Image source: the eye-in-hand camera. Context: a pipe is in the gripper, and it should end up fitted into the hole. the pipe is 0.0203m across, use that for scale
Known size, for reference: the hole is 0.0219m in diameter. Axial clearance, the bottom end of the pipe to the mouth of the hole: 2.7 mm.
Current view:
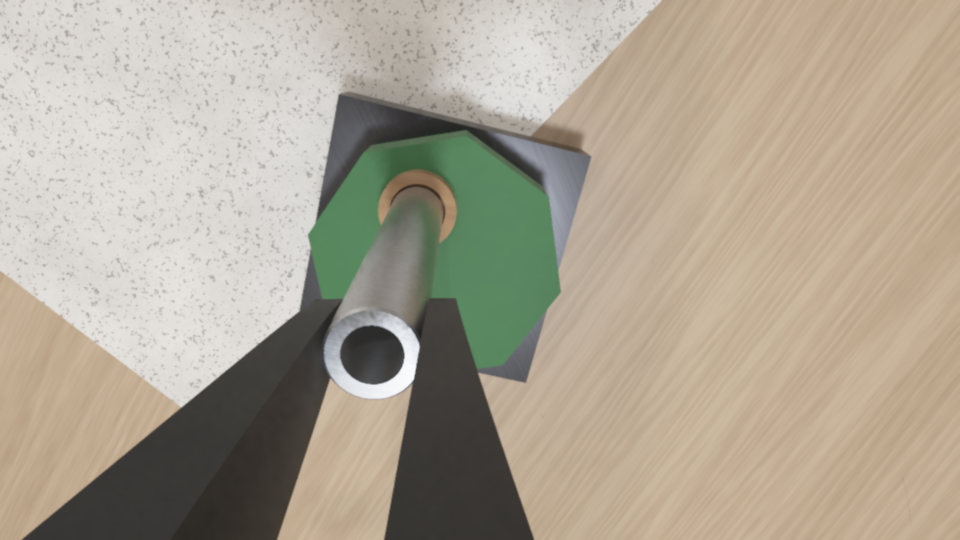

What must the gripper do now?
It's lined up and straight, so push it straight in.
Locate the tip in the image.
[416, 213]
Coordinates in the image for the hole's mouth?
[417, 211]
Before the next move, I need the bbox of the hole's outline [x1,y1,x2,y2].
[389, 184, 445, 238]
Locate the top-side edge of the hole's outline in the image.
[416, 183]
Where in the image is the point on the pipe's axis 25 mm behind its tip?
[412, 227]
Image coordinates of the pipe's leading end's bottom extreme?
[417, 238]
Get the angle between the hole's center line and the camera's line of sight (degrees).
12
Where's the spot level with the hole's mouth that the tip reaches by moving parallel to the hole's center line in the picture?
[417, 211]
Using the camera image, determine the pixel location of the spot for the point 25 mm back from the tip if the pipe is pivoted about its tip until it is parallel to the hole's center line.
[412, 227]
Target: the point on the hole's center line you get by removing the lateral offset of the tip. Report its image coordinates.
[416, 213]
